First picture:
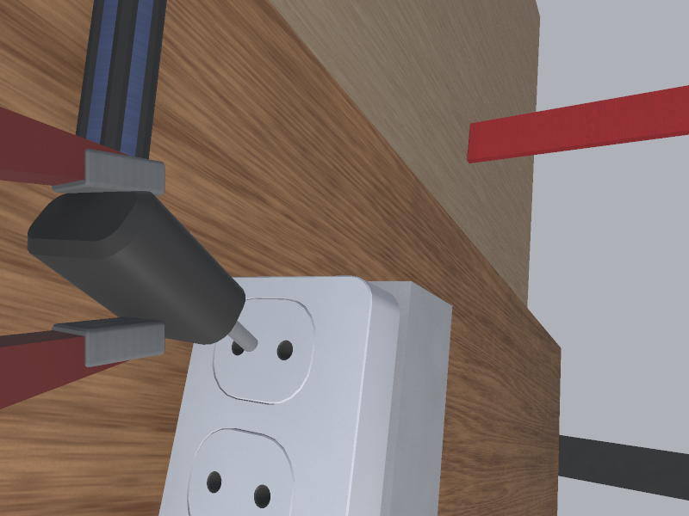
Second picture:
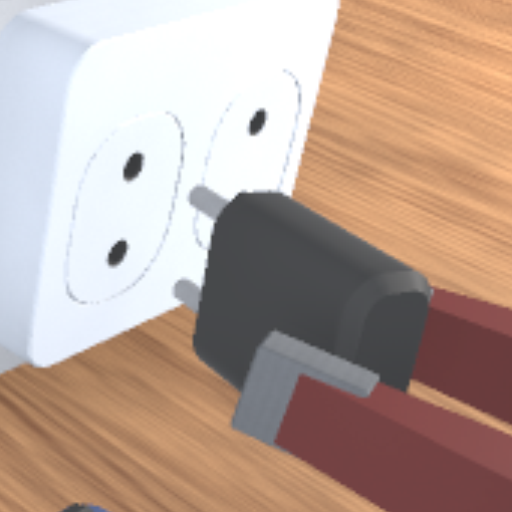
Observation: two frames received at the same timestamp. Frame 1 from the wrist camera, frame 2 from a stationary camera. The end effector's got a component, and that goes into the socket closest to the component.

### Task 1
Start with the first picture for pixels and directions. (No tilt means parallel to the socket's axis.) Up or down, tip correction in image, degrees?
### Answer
Up 19.9°
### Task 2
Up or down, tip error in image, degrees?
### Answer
Down 19.9°
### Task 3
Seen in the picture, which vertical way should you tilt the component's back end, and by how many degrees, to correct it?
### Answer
Down, 19.9°
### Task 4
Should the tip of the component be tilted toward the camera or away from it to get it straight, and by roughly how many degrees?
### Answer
Toward the camera, 3.8°
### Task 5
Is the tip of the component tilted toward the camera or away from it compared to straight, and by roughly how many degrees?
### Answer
Away from the camera, 3.8°
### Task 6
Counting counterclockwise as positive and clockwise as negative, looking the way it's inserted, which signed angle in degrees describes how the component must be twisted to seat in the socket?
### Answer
2.3°
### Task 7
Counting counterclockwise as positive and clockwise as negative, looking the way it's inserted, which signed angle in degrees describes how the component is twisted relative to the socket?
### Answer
-2.3°
